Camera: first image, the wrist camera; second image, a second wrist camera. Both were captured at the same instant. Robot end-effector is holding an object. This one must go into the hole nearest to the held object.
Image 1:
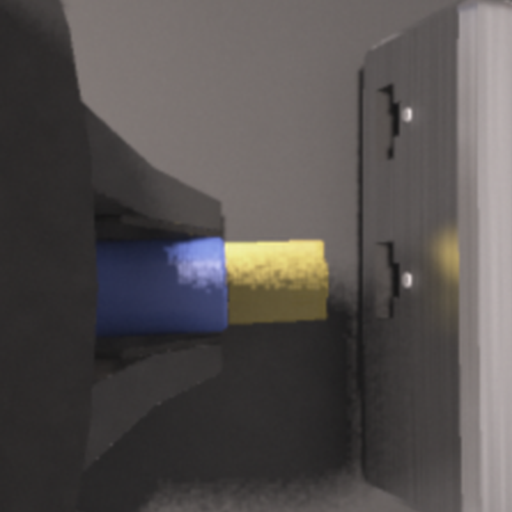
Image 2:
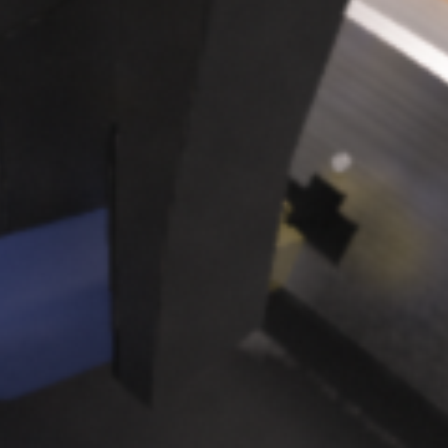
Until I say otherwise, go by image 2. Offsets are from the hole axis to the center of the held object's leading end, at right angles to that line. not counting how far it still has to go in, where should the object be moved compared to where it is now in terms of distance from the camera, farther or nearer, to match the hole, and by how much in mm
nearer, 1 mm

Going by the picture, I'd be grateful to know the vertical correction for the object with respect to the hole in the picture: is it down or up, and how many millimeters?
Up, 1 mm

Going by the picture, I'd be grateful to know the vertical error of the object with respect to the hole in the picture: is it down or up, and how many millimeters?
Down, 1 mm

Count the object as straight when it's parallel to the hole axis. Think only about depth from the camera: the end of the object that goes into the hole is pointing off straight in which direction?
Toward the camera

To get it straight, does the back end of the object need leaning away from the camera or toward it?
Toward the camera

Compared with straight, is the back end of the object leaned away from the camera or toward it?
Away from the camera

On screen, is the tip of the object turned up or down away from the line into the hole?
up
